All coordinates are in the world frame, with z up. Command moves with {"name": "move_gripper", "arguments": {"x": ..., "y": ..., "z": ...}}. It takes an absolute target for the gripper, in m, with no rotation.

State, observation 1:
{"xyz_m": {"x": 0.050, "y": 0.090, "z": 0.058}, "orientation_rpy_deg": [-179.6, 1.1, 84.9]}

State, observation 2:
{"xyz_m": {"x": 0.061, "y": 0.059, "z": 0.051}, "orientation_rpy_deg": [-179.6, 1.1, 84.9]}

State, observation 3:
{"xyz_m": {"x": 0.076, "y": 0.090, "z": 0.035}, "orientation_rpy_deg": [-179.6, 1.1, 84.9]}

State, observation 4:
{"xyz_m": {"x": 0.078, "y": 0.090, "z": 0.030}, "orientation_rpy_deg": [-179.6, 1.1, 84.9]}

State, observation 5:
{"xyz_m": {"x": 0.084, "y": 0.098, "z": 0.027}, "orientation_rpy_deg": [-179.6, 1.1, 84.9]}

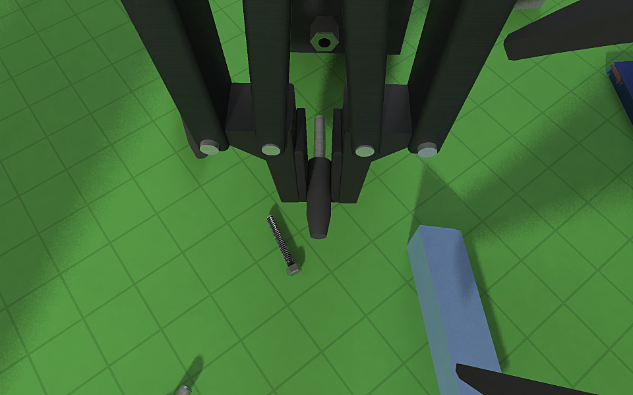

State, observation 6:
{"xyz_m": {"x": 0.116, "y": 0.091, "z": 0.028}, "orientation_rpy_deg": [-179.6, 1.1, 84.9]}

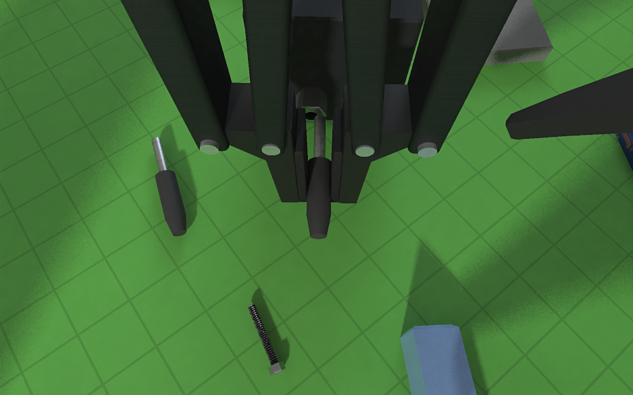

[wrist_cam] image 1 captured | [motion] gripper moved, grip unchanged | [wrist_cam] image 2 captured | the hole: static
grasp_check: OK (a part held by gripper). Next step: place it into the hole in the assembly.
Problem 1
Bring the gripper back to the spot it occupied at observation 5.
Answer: {"name": "move_gripper", "arguments": {"x": 0.084, "y": 0.098, "z": 0.027}}
